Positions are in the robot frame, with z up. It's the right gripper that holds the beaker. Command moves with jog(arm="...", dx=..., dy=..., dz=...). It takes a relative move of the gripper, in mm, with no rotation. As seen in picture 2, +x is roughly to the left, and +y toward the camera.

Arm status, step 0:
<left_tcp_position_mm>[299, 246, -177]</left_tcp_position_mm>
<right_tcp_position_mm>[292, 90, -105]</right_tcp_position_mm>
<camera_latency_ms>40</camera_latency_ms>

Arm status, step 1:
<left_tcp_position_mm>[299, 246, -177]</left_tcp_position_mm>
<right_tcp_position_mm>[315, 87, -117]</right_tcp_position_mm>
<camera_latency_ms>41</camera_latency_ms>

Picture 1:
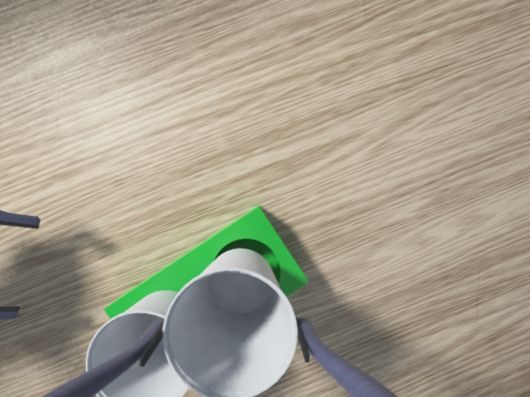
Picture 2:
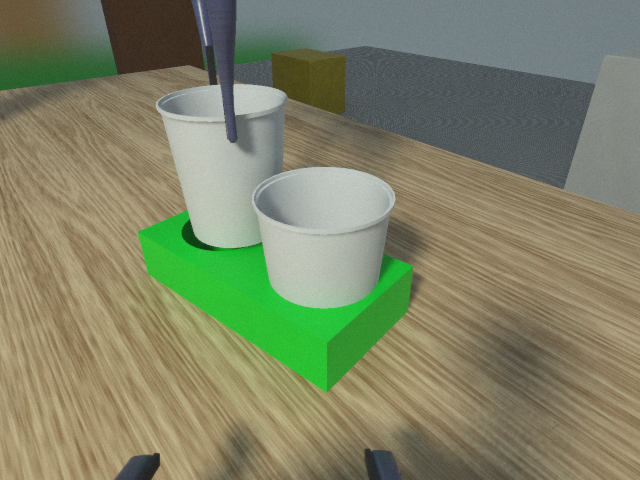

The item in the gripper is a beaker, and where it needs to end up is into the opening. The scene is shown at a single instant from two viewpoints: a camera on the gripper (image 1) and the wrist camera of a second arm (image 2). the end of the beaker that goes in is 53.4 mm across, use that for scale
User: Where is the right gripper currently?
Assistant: [315, 87, -117]
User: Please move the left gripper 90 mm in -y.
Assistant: jog(arm="left", dx=0, dy=-90, dz=0)
